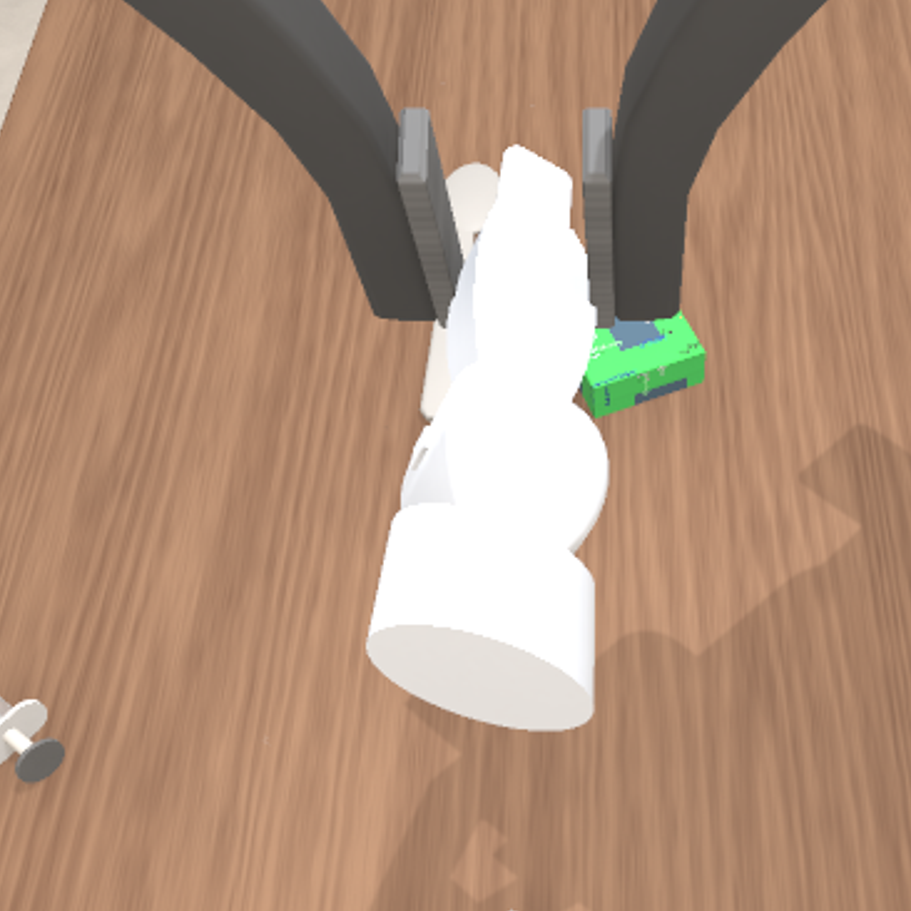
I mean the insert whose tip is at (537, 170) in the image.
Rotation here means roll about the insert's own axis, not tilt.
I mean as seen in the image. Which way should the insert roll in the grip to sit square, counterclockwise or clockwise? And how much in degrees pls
counterclockwise, 30°

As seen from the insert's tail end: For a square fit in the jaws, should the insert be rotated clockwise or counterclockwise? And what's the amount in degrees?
counterclockwise, 30°

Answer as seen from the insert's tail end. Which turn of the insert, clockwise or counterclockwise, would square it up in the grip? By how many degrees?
counterclockwise, 30°
